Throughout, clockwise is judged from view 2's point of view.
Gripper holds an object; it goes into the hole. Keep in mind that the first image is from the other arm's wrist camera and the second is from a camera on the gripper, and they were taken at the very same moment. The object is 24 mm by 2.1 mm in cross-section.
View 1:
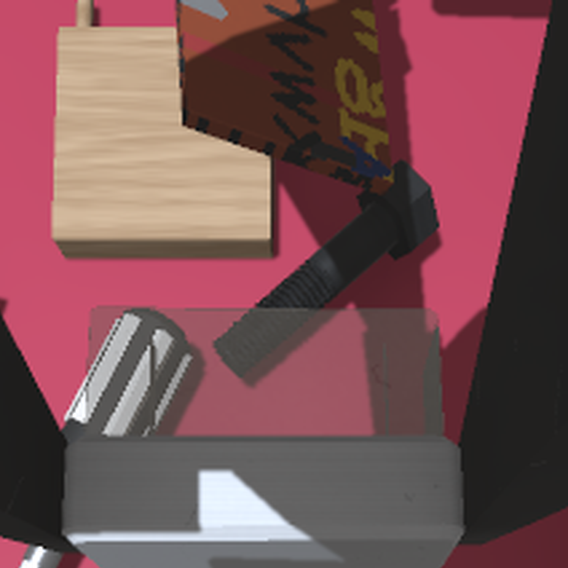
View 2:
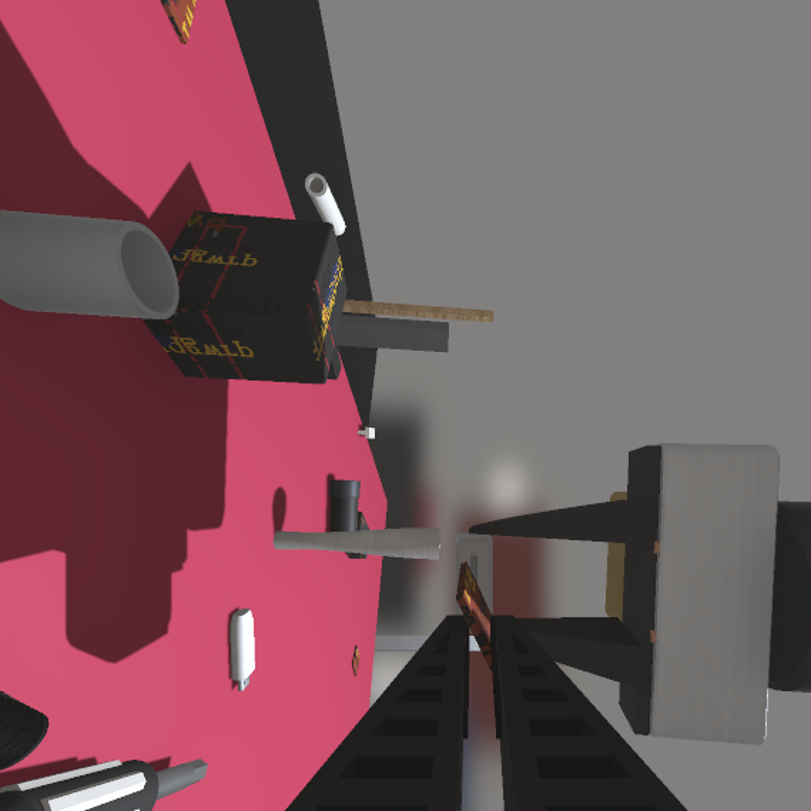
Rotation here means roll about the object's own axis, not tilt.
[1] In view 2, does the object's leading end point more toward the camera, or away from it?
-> Away
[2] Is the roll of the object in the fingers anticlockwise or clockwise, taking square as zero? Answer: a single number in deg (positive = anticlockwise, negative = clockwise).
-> 25
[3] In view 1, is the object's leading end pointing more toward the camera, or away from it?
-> Toward
